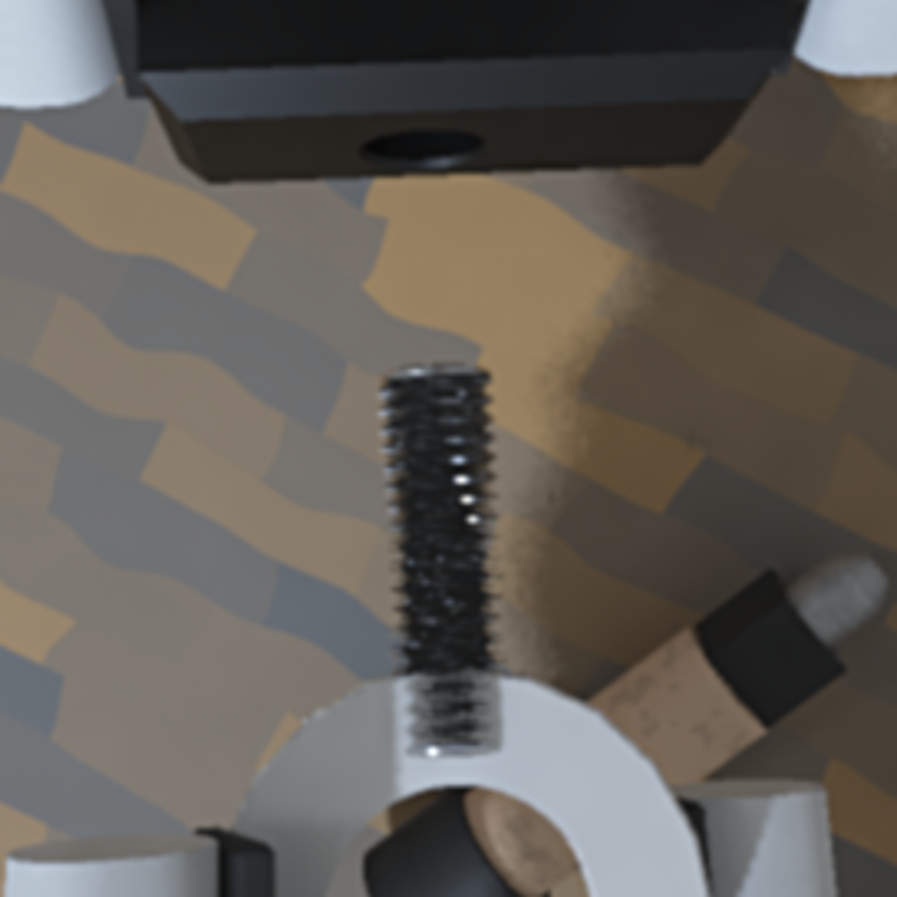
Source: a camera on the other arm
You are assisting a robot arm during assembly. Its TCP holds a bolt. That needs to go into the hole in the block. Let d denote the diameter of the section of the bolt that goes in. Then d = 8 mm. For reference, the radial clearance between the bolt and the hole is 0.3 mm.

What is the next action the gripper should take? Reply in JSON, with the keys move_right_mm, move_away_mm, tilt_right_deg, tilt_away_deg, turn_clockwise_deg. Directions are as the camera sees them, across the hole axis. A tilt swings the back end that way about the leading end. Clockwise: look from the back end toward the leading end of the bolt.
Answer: {"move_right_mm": 0.0, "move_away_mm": 0.0, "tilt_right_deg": 0, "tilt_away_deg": 0, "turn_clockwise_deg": 0}
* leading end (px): (434, 373)
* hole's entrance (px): (424, 149)
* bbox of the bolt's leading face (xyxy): [378, 364, 491, 381]
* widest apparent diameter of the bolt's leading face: 113 px
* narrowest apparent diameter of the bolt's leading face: 17 px
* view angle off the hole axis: 73 deg
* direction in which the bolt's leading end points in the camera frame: [-0.04, -0.97, 0.26]

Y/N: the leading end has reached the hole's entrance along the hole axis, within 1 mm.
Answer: no
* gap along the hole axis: 0.016 m
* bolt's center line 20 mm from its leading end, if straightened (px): (449, 682)
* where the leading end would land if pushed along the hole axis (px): (424, 149)
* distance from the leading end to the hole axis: 0.000 m
